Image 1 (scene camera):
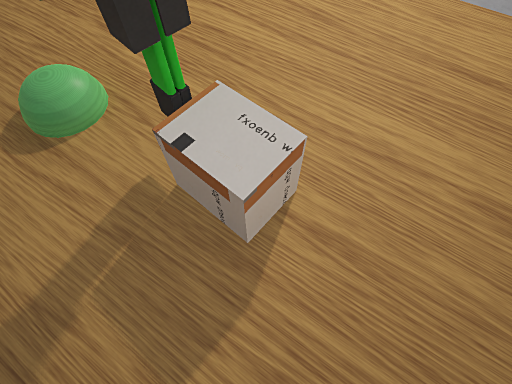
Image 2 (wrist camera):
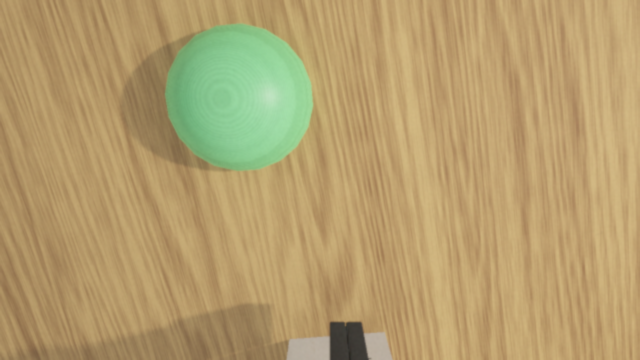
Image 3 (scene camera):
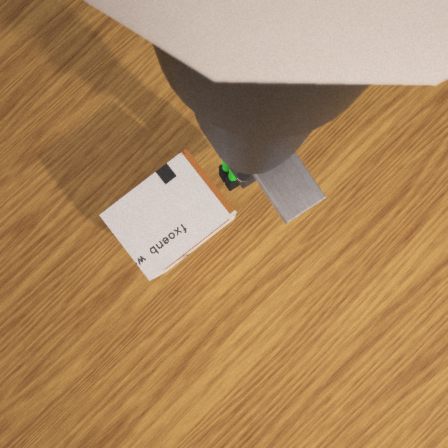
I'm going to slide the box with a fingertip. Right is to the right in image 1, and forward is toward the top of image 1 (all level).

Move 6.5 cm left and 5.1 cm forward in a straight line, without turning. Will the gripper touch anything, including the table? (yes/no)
no
